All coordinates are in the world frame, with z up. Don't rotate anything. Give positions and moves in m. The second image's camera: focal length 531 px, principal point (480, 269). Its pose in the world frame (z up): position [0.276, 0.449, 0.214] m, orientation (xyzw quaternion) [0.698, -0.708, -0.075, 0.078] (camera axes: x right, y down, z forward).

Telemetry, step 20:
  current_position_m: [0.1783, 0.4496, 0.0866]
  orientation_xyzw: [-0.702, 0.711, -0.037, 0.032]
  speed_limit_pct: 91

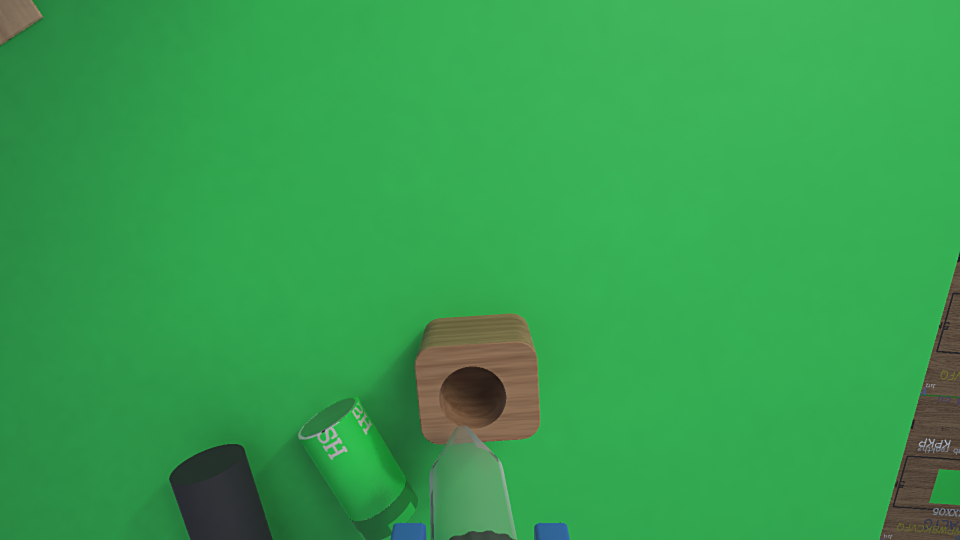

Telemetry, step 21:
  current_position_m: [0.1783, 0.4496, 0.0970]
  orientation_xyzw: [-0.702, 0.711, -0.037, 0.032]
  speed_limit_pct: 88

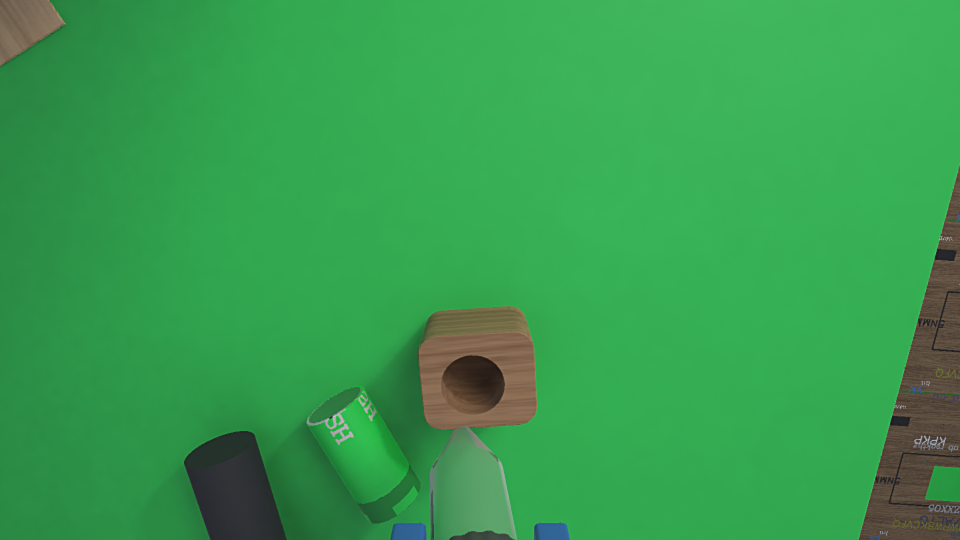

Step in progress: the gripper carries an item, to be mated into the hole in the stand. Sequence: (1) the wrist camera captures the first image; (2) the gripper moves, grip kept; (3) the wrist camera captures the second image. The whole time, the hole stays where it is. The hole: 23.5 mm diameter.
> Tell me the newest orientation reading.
[-0.702, 0.711, -0.037, 0.032]

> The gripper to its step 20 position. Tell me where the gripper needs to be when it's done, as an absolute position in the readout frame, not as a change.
[0.1783, 0.4496, 0.0866]

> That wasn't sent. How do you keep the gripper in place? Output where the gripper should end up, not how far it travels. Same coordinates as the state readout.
[0.1783, 0.4496, 0.0970]
